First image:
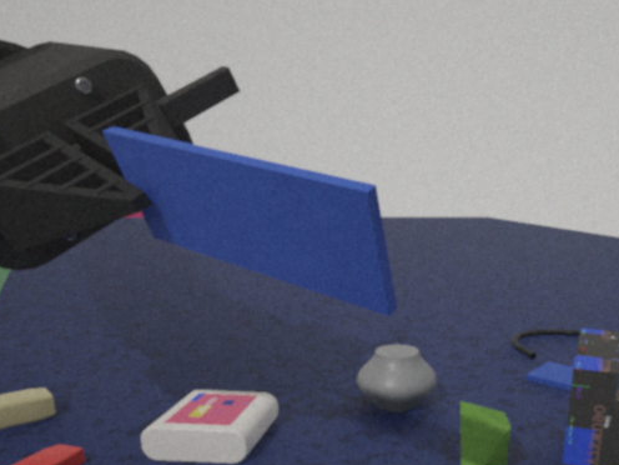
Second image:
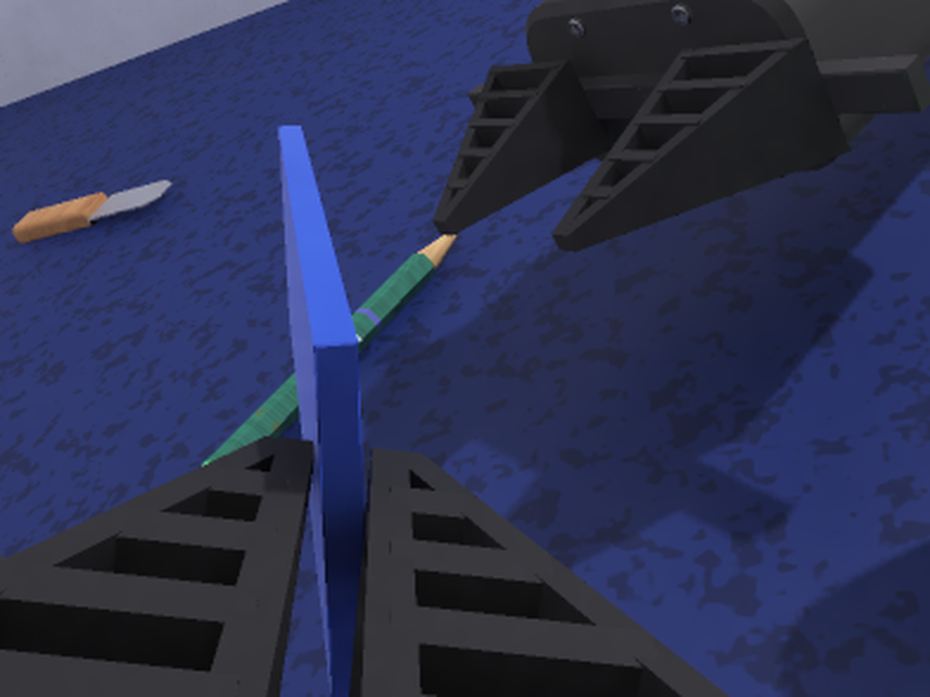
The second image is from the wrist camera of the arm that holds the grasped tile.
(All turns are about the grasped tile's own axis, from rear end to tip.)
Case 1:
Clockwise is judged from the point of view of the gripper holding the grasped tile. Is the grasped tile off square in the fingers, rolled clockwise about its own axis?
No
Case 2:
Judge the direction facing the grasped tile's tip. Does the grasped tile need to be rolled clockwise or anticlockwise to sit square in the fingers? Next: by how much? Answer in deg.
9° anticlockwise
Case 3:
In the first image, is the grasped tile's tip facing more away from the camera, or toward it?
Toward
